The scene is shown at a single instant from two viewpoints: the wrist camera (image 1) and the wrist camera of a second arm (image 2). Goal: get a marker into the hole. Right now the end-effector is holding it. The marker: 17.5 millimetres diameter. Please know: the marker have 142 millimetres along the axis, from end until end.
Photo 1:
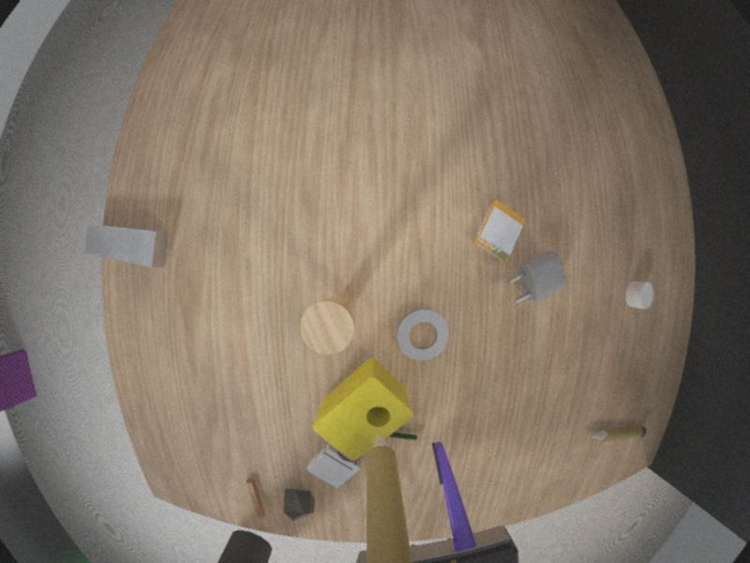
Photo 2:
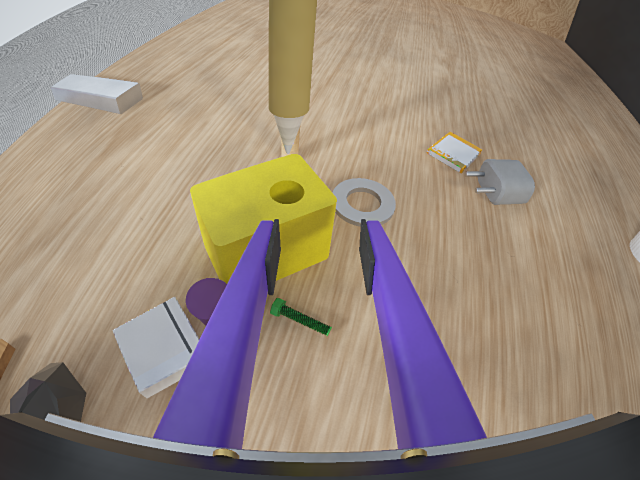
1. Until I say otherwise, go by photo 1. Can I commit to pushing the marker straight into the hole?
Yes. It's lined up and straight, so slide it straight in.
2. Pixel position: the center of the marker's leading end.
x=379, y=435
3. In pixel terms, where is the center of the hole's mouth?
x=378, y=416
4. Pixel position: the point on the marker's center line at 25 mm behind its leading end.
x=381, y=457
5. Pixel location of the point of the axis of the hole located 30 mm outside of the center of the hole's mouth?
x=379, y=438
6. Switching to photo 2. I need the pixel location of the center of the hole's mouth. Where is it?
x=286, y=191
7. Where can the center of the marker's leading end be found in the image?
x=287, y=152
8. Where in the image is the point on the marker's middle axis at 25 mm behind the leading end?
x=289, y=106
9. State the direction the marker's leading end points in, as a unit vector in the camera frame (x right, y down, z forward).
[-0.07, 0.63, 0.77]
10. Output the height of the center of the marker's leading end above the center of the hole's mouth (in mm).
25 mm
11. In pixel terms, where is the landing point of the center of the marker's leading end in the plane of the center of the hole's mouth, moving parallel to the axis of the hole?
x=287, y=192
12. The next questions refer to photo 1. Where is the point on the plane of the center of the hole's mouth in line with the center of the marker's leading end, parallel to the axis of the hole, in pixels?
x=378, y=416
